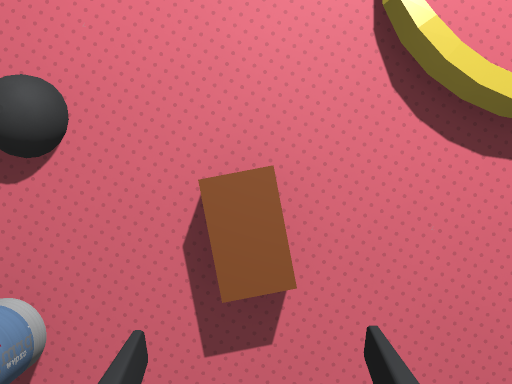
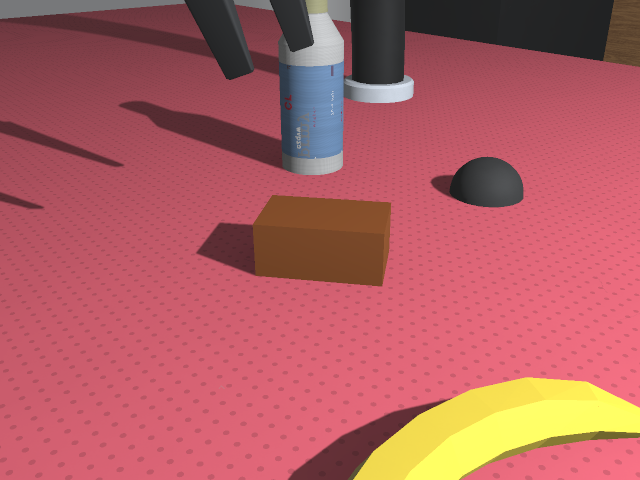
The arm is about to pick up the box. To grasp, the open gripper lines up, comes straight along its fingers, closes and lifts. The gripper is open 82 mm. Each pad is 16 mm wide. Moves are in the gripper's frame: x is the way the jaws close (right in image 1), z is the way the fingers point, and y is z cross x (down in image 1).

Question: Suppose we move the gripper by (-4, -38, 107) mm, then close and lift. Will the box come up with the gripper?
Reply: No.
